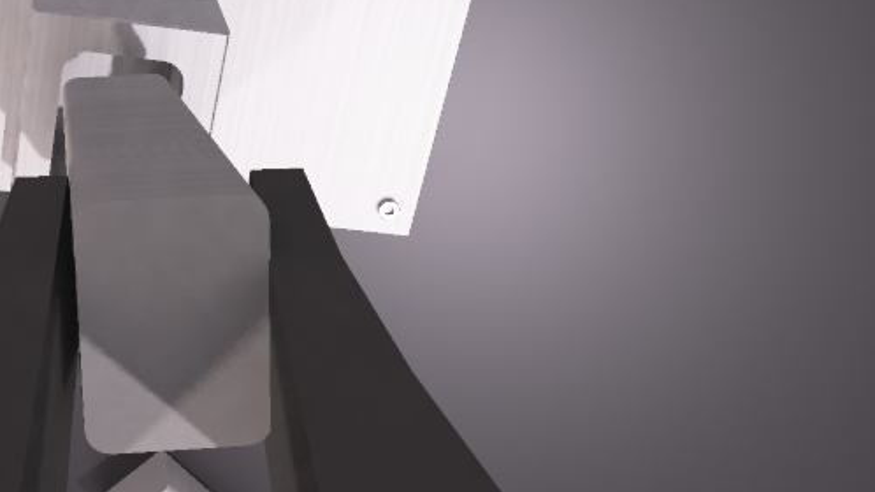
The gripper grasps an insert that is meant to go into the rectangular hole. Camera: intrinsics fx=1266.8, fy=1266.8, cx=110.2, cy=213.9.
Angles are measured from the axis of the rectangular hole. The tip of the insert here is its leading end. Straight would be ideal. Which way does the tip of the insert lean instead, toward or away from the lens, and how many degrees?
Away from the lens, 13°

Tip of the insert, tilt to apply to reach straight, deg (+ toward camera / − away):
13°

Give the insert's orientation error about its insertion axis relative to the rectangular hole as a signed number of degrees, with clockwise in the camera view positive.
-10°

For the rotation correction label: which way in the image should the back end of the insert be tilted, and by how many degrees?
Left, 2°

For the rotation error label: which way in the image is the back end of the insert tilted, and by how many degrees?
Right, 2°

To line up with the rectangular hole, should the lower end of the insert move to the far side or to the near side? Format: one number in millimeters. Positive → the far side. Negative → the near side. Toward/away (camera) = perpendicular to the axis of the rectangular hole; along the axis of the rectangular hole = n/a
1.0

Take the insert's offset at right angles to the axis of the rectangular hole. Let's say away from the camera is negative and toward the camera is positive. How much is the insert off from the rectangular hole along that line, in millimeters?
+1.0 mm
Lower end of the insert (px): x=118, y=148
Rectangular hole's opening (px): x=115, y=131
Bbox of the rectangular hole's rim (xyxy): [46, 49, 187, 208]
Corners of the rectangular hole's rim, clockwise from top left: x=65, y=49, x=187, y=63, x=162, y=208, x=46, y=195
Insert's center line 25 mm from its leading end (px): x=130, y=184
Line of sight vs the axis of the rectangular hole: 22 degrees
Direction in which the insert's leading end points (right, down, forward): [-0.05, -0.22, 0.97]
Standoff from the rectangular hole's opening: 8.6 mm
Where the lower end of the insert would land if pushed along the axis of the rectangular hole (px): x=116, y=124
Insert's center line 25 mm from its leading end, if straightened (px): x=127, y=229
